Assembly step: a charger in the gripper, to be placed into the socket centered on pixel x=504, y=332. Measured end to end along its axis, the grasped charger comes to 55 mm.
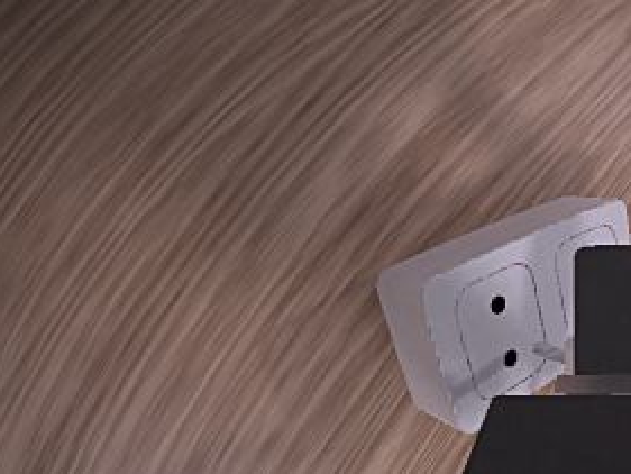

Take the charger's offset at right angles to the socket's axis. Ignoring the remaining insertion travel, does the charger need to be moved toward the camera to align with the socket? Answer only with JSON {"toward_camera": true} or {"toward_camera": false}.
{"toward_camera": true}
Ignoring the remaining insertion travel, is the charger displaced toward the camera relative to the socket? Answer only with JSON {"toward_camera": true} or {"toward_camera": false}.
{"toward_camera": false}
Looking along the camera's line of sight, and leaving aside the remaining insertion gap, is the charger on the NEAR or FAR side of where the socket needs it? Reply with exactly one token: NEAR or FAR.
FAR
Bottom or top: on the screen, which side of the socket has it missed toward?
bottom
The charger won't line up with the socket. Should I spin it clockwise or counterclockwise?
Spin it 10° counterclockwise.
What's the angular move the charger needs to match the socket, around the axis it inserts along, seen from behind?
10 degrees counterclockwise
